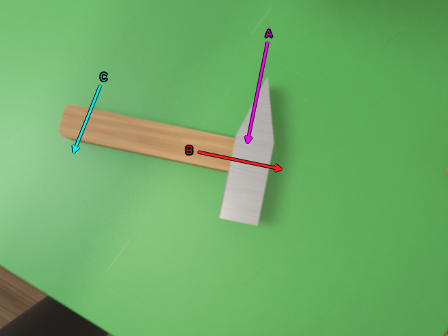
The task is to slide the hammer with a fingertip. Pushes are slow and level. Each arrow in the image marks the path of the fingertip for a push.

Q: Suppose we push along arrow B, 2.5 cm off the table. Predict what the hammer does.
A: It slides along with almost no turn.

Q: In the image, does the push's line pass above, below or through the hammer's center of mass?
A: Through it
